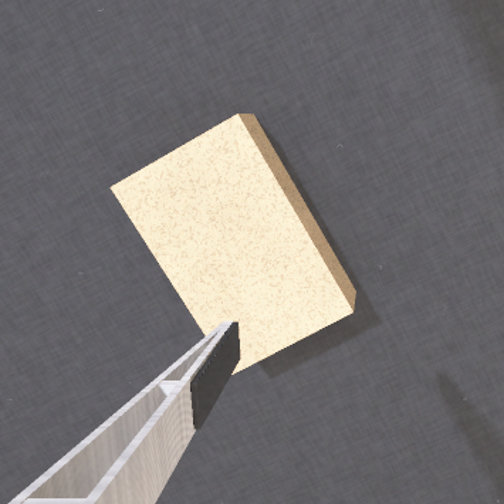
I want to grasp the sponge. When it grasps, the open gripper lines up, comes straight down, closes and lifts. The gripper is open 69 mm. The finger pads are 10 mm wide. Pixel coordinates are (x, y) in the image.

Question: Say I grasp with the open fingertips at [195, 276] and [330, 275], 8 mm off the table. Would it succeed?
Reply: No
